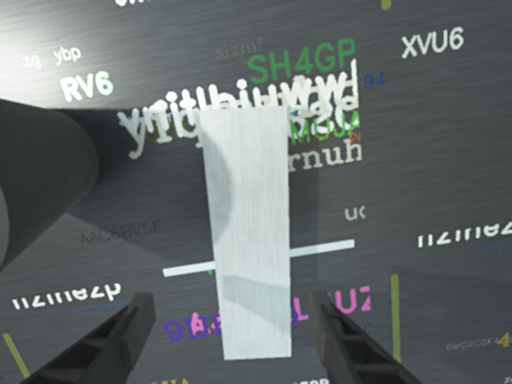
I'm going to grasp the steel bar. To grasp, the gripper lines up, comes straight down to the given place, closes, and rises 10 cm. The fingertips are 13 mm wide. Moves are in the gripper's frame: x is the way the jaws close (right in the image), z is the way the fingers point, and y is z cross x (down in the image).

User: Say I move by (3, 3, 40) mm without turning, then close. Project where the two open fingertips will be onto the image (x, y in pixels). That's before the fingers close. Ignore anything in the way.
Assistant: (183, 264) and (300, 263)

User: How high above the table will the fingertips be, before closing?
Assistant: 9 mm

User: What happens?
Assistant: It's held firmly, and lifts cleanly.
